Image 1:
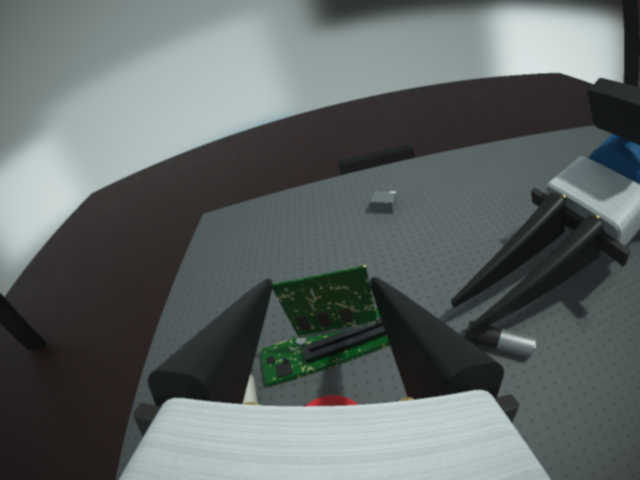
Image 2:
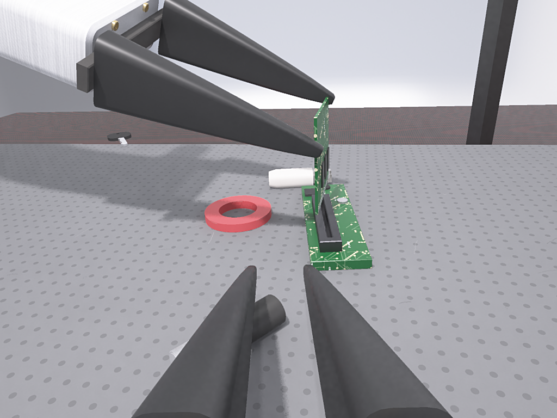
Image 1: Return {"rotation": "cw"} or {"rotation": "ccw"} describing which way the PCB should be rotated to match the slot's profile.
{"rotation": "ccw"}
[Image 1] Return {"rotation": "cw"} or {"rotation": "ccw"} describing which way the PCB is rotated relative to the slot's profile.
{"rotation": "cw"}
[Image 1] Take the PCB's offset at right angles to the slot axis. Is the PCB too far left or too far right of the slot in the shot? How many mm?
Left, 4.1 mm
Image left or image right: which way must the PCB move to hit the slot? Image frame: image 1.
Image right
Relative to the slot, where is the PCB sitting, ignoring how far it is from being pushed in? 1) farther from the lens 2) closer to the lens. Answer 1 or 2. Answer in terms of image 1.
2
